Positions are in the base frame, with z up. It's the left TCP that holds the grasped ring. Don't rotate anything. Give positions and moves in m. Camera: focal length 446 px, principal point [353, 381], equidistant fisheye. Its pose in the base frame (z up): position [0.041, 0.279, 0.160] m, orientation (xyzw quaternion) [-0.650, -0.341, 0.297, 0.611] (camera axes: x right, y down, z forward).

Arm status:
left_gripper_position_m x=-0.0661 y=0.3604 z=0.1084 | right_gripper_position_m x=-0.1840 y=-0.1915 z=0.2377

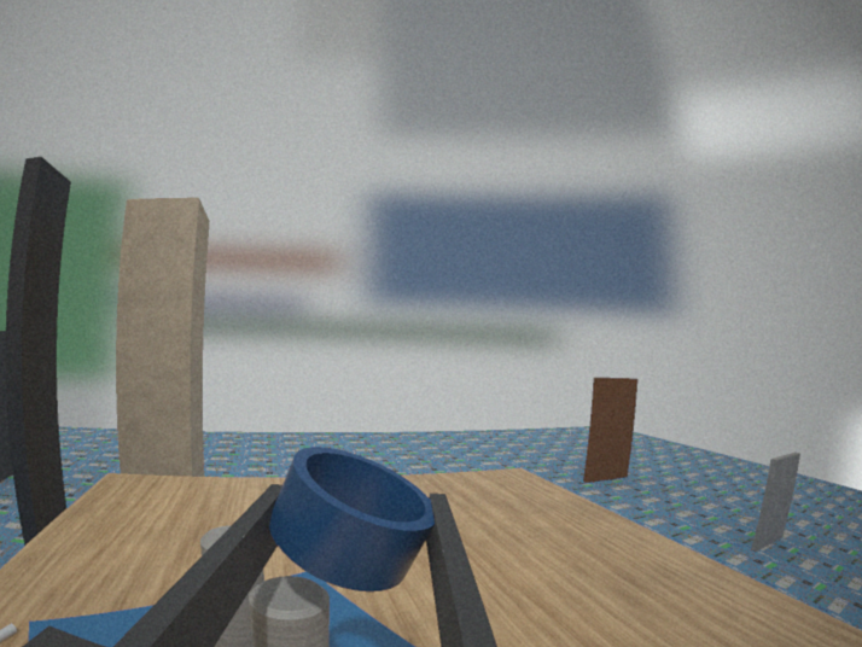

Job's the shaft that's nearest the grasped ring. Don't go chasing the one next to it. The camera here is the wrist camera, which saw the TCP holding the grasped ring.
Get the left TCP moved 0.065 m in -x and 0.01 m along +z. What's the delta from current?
x=-0.0650 y=0.0000 z=0.0100
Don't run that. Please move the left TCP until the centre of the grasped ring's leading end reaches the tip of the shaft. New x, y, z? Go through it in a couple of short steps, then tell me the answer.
Now at x=-0.0661 y=0.3604 z=0.1084
Move by x=-0.0083 y=-0.0126 z=-0.0177
x: -0.0661 - 0.0083 = -0.0744
y: 0.3604 - 0.0126 = 0.3478
z: 0.1084 - 0.0177 = 0.0907
Answer: x=-0.0744 y=0.3478 z=0.0907
